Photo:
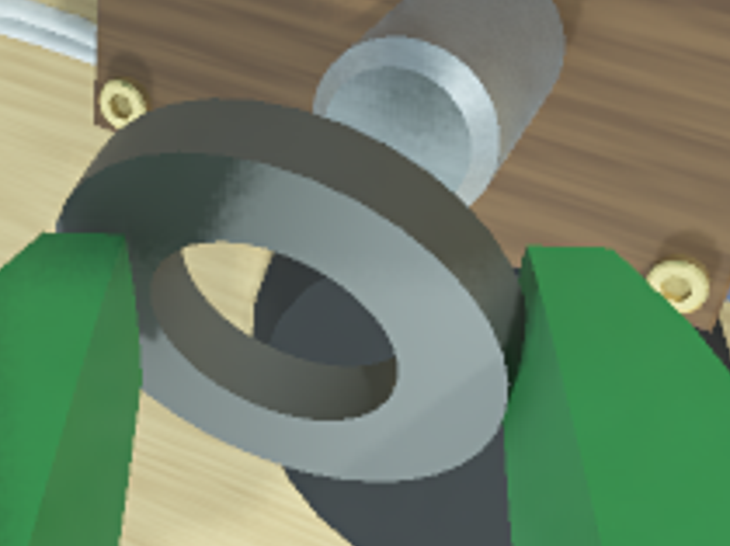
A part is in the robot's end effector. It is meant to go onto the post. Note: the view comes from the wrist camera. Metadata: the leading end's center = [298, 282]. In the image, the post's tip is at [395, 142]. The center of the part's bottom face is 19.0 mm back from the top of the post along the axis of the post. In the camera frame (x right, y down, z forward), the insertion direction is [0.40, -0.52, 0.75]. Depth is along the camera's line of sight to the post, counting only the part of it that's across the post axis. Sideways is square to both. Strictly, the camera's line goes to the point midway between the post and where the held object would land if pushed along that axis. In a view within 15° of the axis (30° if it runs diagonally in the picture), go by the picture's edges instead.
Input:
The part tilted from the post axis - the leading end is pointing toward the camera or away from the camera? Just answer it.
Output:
toward

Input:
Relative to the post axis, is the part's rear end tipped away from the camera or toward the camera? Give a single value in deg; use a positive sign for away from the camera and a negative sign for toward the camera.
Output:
14.9

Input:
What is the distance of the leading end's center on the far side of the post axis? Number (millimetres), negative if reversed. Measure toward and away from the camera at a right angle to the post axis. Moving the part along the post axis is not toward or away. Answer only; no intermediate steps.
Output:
4.8

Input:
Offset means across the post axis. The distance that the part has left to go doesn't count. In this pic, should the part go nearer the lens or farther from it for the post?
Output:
Nearer

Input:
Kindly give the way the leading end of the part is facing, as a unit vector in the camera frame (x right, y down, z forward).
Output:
[0.37, -0.76, 0.54]

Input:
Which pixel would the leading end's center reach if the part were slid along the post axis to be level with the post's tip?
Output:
[378, 187]

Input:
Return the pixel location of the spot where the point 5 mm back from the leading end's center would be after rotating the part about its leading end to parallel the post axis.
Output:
[274, 312]
